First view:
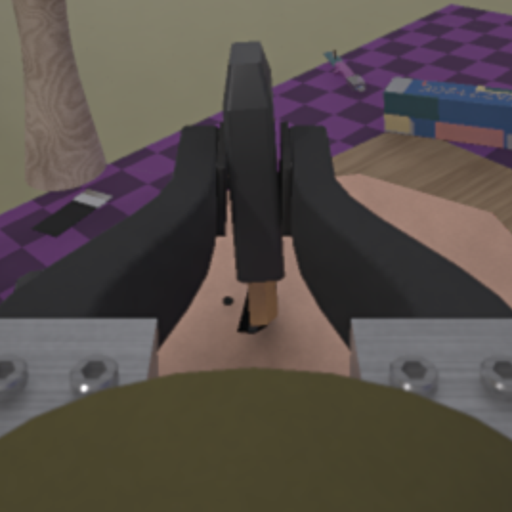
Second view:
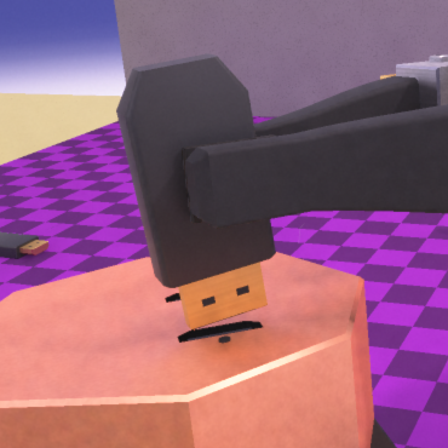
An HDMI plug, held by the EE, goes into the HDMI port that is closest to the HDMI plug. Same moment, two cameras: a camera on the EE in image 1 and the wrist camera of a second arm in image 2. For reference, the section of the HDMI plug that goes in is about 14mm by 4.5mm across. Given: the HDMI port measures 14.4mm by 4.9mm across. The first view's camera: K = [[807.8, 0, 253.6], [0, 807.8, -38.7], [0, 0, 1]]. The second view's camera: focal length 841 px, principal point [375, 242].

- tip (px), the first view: [264, 300]
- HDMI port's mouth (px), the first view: [257, 305]
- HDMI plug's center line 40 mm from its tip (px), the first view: [247, 74]
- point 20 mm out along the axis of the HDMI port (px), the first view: [257, 202]
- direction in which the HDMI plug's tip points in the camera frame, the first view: [0.07, 0.98, 0.17]
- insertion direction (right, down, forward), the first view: [0.00, 0.97, 0.26]
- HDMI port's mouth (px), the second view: [219, 330]
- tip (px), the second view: [226, 313]
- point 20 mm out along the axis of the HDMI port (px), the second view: [205, 218]
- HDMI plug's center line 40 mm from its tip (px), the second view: [180, 86]
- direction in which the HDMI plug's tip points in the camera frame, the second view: [0.11, 0.92, 0.37]
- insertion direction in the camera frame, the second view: [0.07, 0.96, 0.27]
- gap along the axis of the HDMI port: 2.3 mm
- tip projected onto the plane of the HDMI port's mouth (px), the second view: [227, 325]
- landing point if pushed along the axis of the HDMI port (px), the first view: [264, 312]

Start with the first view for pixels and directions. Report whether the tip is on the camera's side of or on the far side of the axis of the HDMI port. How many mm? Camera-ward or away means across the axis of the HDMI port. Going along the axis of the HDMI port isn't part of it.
camera's side, 1.8 mm

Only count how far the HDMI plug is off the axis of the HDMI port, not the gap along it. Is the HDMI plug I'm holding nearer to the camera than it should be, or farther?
It's nearer than it should be.

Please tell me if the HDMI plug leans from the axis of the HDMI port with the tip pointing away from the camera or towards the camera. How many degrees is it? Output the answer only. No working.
towards, 5 degrees

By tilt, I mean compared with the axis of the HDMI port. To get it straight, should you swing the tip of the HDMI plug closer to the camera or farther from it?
farther

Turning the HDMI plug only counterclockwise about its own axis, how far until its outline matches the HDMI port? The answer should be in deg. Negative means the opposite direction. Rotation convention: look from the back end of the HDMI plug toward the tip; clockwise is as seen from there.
-9

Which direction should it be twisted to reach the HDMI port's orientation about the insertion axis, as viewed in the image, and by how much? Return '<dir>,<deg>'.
clockwise,9

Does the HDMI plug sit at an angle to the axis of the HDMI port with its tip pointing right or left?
right

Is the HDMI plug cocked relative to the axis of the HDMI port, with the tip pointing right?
yes
